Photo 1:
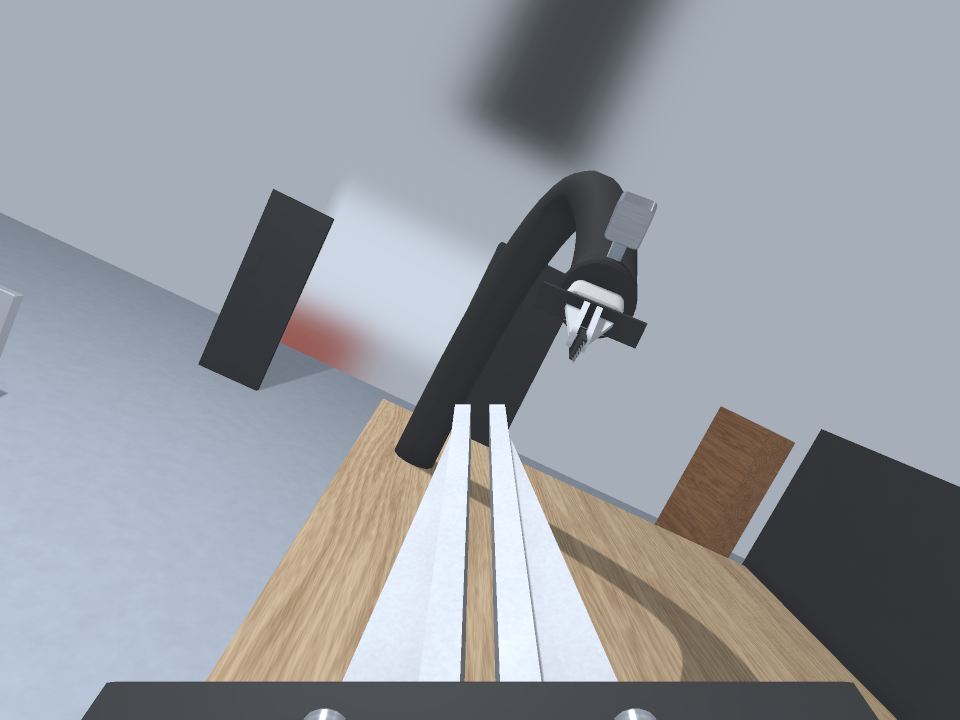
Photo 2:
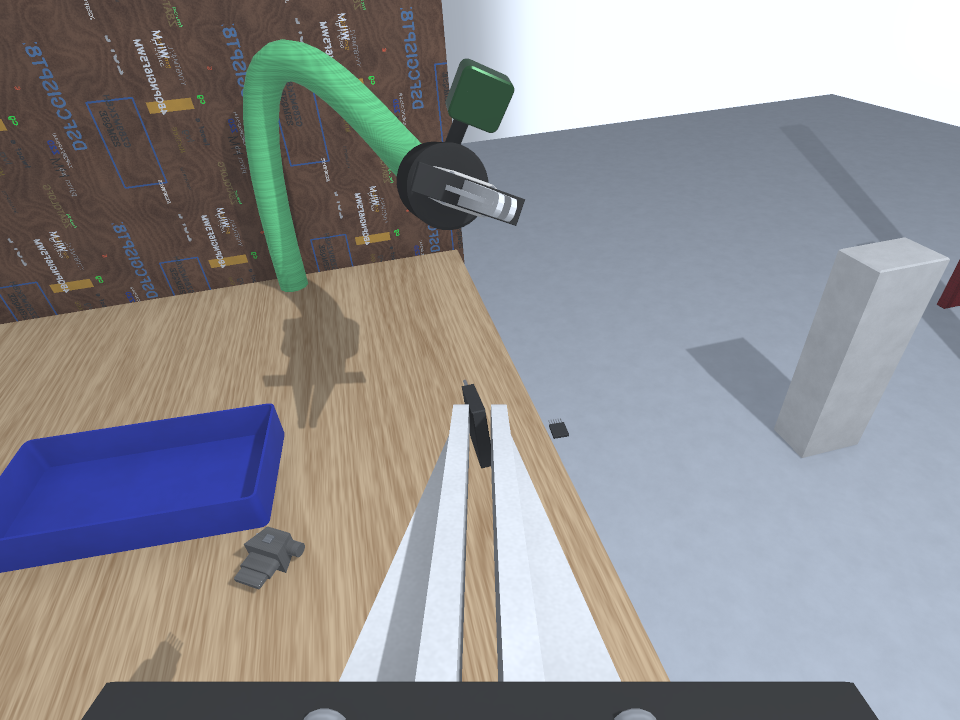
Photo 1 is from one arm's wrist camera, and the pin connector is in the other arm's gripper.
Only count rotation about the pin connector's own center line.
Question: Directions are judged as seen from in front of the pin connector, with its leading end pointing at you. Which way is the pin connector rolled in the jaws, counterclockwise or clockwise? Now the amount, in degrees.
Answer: clockwise, 9°
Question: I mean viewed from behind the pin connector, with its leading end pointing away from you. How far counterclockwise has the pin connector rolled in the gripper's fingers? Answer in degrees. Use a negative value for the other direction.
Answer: 9
